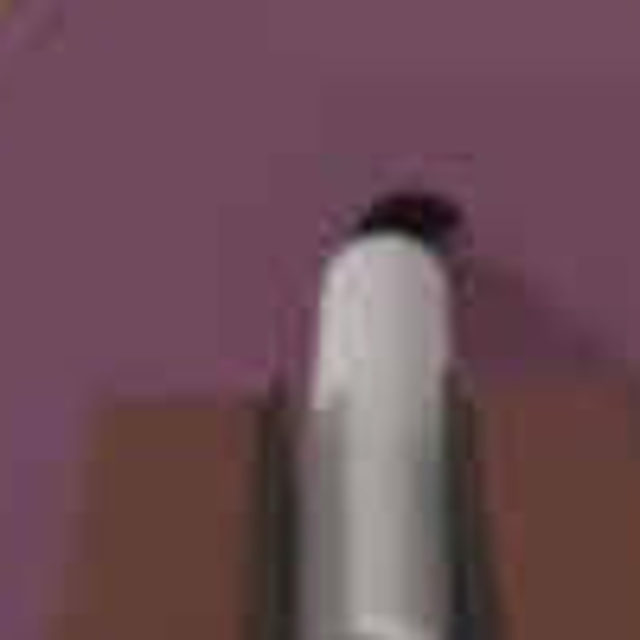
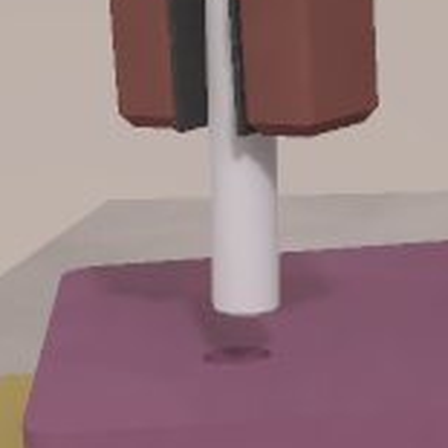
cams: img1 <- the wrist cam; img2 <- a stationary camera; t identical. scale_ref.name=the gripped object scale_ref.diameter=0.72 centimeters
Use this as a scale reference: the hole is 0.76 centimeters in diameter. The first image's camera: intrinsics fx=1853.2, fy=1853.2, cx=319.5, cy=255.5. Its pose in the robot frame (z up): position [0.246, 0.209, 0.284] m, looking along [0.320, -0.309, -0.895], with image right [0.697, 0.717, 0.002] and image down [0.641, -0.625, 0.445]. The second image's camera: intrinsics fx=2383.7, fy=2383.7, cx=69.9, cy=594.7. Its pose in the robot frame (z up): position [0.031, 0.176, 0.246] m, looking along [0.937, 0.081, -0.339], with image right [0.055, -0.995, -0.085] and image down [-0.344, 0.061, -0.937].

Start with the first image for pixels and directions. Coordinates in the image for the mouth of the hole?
x=412, y=246
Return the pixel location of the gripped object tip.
x=385, y=286
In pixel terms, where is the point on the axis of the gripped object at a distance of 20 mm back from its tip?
x=377, y=470
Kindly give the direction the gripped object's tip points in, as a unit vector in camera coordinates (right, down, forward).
[0.05, -0.45, 0.89]
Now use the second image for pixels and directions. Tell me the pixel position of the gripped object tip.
x=246, y=310
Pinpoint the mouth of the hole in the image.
x=236, y=355
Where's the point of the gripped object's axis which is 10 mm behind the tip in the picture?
x=244, y=219
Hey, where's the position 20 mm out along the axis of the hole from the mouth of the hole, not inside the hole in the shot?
x=224, y=173
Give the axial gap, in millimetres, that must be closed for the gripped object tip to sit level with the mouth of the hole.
5 mm
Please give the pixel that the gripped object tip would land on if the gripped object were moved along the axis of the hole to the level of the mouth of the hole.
x=249, y=357
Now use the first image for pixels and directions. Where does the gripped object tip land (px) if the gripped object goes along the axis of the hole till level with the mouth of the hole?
x=382, y=248
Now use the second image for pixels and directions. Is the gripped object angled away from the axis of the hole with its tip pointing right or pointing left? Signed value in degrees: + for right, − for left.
-2
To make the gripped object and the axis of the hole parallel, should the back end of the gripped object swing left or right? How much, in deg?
2 degrees left
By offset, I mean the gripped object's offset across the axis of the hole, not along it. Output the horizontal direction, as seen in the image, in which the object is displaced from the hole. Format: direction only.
right
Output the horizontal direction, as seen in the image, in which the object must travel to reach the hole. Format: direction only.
left
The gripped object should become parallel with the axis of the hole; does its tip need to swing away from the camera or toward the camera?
Toward
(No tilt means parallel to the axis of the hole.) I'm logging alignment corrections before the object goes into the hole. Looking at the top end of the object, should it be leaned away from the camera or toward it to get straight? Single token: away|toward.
away
